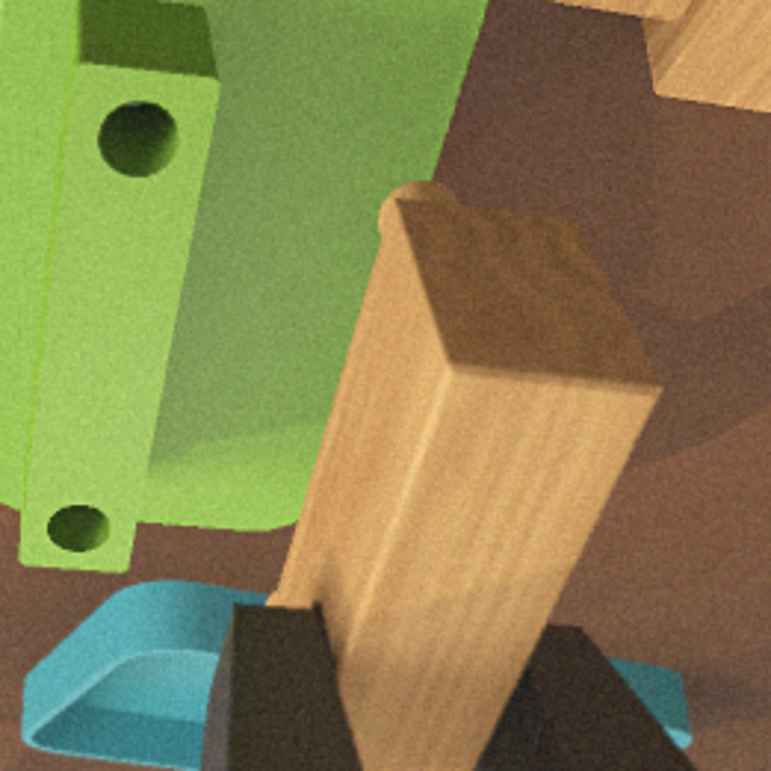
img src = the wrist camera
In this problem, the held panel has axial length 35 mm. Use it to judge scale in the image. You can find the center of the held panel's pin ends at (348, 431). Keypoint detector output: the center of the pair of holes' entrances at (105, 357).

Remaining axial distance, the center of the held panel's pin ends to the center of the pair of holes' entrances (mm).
8.6 mm
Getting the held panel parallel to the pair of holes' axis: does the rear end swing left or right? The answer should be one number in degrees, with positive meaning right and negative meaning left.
1
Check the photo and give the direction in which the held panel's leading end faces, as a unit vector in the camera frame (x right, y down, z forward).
[0.02, -0.67, 0.74]
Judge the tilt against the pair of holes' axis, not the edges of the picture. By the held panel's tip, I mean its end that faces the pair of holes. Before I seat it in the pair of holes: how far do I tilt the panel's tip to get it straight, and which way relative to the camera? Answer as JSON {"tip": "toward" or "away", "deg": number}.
{"tip": "toward", "deg": 2}
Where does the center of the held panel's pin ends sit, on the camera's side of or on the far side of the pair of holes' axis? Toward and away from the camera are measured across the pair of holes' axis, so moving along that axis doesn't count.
Far side
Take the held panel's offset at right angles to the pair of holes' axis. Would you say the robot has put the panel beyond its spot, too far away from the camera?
Yes
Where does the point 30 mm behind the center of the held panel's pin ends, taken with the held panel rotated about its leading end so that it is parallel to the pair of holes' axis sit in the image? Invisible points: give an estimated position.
(409, 680)
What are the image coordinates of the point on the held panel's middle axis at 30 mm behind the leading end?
(399, 674)
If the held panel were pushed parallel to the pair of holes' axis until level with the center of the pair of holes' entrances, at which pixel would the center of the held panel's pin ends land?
(335, 376)
